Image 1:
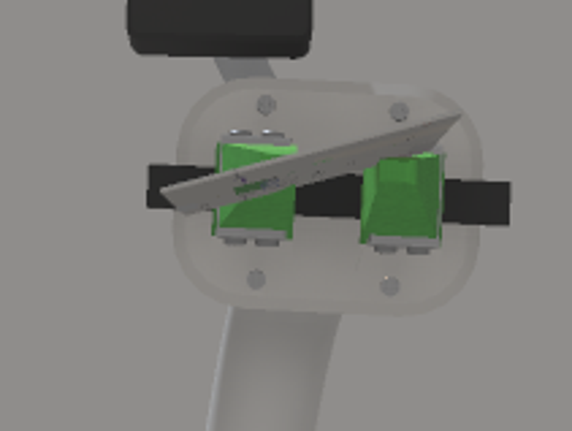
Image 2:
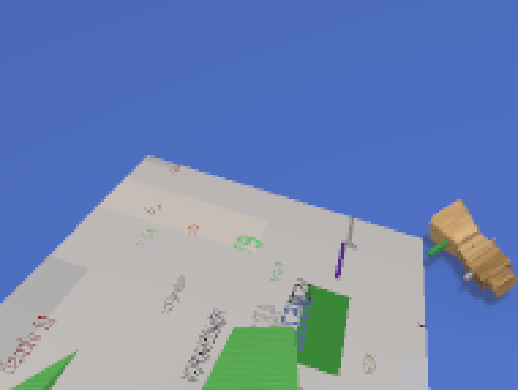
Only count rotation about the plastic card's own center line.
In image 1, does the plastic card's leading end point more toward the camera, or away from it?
toward
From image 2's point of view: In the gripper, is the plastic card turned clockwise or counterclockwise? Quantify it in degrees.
clockwise, 18 deg
